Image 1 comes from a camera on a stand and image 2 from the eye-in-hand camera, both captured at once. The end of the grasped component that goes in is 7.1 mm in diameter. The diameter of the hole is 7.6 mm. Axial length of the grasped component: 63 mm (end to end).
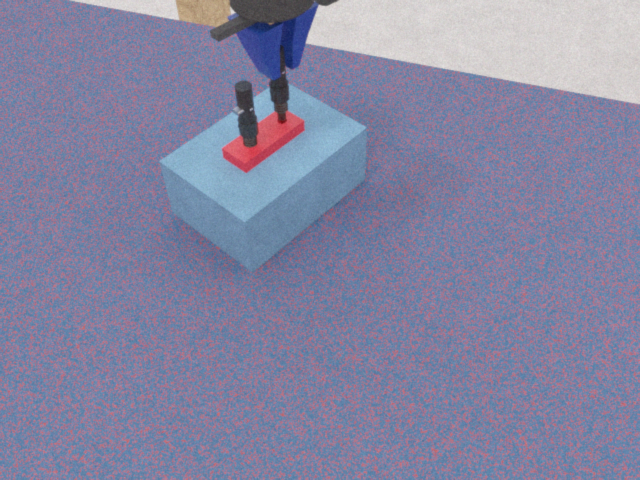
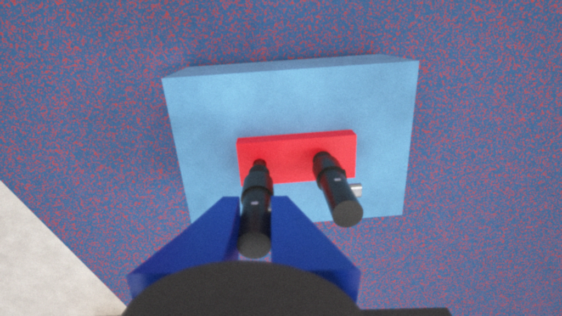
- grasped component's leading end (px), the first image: [281, 118]
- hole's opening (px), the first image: [282, 120]
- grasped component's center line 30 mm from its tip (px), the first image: [279, 86]
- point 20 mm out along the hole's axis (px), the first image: [280, 100]
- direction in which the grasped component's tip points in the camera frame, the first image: [0.04, 0.68, 0.73]
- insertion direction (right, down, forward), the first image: [0.03, 0.65, 0.76]
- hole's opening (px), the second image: [259, 165]
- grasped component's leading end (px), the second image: [259, 166]
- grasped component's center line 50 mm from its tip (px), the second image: [255, 223]
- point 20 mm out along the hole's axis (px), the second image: [259, 181]
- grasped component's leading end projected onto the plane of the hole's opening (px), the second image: [259, 164]
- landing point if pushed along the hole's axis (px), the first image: [282, 120]
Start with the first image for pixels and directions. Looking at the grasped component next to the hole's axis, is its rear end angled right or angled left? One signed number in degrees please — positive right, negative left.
-1
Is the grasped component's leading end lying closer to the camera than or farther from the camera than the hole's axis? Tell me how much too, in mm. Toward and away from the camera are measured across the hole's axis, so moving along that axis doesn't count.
closer, 0.1 mm
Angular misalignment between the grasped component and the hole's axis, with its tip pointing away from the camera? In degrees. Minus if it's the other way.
-3
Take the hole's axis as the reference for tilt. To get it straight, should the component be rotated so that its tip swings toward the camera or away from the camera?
Away from the camera
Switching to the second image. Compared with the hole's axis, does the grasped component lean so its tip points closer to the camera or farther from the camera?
closer
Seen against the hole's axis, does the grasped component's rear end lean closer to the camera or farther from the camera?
farther
